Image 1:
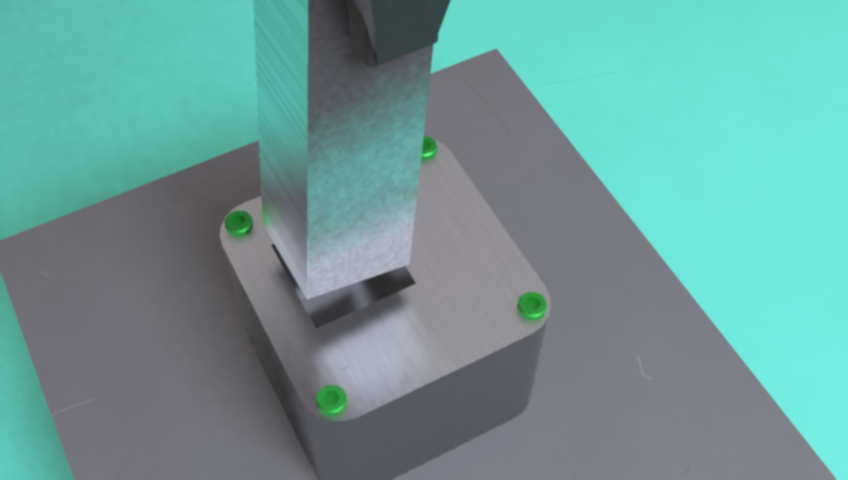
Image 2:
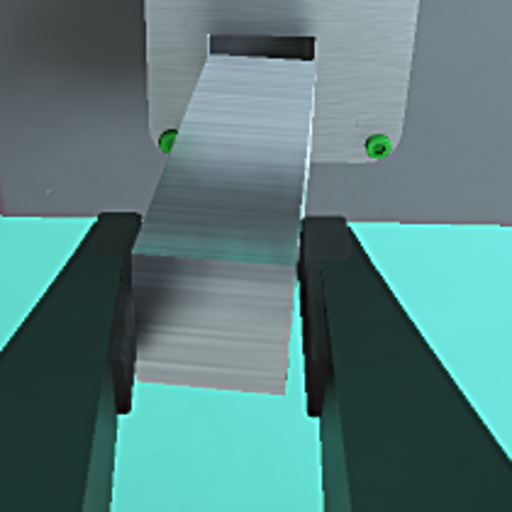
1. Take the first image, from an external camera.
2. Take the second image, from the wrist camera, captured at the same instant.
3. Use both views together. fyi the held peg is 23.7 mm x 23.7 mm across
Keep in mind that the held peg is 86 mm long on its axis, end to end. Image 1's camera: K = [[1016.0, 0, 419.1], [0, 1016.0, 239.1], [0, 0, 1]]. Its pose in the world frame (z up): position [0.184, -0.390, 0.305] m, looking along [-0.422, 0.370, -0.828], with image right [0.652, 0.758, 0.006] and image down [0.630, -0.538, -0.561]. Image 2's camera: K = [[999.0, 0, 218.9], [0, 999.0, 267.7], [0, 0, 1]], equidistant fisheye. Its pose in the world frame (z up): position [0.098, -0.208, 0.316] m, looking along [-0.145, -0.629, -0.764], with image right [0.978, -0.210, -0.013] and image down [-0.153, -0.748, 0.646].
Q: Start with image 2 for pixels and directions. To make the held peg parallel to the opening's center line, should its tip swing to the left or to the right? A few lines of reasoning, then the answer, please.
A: Tip at (260, 107)
50 mm back along its center line: (236, 212)
If it were straight, that would be at (265, 247)
The difference has a component of 27.5 px to the left
At about 5.48 px/mm, that's 27.5 / 5.48 = 5.0 mm
Its back end leans asin(5.0 / 50) = 6° that way, so its tip points to the right
Final answer: left
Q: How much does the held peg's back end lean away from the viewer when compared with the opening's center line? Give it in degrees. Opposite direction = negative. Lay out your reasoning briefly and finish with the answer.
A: If it were straight, the held peg would be seen about 31° from end-on
It's seen about 23° from end-on
Its back end leans 31 - 23 = 8° toward the viewer, so its tip points away from the viewer
Final answer: -8
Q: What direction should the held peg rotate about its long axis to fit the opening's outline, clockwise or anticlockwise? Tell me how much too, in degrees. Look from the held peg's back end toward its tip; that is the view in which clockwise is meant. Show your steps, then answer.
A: Across its tip, its midline runs from (207, 103) to (313, 111)
Matched to the opening, that would run from (207, 103) to (313, 111)
So it's rolled about 0°
Final answer: 0°
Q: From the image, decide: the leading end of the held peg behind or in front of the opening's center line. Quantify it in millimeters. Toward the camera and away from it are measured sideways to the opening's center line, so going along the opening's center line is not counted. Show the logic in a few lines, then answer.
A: Image 2: tip at (260, 107), opening at (259, 82)
Image 1: tip at (335, 243), opening at (342, 264)
Let g be the gap along the axis, d the offset away from image 2's camera, and s the offset to the right in image 2
s ≈ -0.1 mm
In image 2 it looks 5.6 mm out along the axis: 0.49 g + 0.87 d = 5.6
In image 1 it looks 4.6 mm out along the axis: 0.54 g - 0.35 d - 0.76 s = 4.6
Solving: g = 9.2 mm, d = 1.3 mm
Final answer: behind, 1.3 mm
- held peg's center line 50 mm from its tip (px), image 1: (341, 53)
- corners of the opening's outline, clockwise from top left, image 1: (270, 244), (367, 204), (416, 283), (315, 328)
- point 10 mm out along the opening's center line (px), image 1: (340, 238)
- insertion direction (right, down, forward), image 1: [-0.01, 0.56, 0.83]
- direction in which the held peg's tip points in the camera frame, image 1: [-0.08, 0.69, 0.72]
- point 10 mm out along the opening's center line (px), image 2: (260, 104)
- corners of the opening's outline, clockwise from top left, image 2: (207, 34), (315, 37), (308, 128), (206, 125)
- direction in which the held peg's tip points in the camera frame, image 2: [0.12, -0.52, 0.84]
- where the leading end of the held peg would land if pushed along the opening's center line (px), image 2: (259, 87)
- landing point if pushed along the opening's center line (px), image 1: (337, 266)
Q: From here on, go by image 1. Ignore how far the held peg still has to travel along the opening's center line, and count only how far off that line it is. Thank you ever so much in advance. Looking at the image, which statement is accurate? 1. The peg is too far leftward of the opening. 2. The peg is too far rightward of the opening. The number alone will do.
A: 1
